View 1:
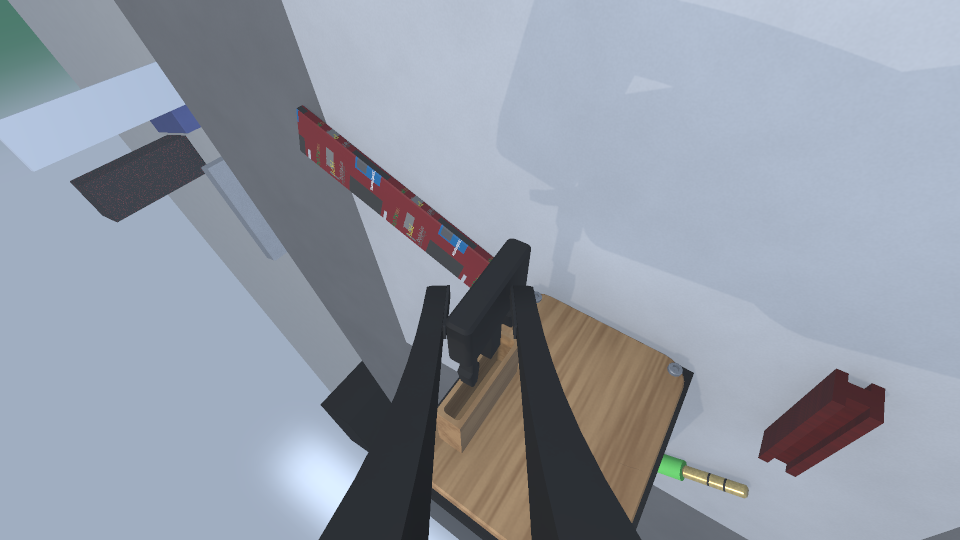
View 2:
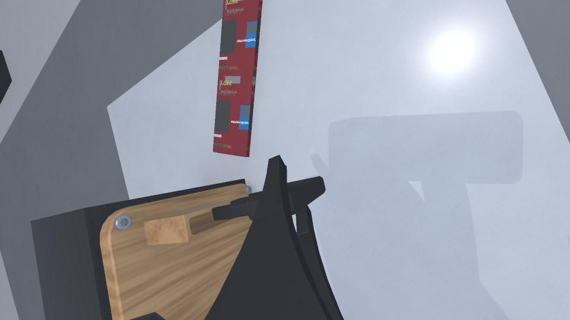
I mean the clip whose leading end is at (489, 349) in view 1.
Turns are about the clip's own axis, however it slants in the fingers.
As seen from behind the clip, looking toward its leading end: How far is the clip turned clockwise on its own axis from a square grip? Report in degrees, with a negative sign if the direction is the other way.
30.7
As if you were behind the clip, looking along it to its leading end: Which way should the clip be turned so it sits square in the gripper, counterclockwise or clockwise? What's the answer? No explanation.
Counterclockwise
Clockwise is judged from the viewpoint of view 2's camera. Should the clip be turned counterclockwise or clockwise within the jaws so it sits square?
Counterclockwise
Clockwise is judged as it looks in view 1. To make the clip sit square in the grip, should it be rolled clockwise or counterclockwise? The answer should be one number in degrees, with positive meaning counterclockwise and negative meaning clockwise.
30.7
